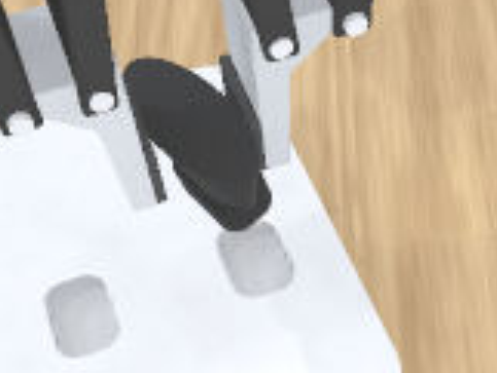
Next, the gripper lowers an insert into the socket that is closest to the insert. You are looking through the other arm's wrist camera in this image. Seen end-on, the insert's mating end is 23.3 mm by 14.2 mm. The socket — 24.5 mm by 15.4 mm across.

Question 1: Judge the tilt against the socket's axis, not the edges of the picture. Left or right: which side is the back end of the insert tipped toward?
Left
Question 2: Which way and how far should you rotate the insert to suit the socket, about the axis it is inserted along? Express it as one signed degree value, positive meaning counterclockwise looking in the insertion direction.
-18°
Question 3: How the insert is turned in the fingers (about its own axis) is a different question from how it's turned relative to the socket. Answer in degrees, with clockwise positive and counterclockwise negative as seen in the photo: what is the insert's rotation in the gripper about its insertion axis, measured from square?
-18°
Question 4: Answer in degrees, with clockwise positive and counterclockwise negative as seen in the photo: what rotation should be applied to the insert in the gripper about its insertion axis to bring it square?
+18°
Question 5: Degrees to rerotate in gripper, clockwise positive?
+18°
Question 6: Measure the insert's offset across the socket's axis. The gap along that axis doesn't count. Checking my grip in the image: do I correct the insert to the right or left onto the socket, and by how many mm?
Right, 3.0 mm
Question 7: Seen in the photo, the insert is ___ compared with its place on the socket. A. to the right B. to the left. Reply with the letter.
B
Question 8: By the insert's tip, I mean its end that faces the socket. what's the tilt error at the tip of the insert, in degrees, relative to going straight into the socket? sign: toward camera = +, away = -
-6°
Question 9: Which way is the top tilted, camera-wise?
Toward the camera.
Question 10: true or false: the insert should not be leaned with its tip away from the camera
true
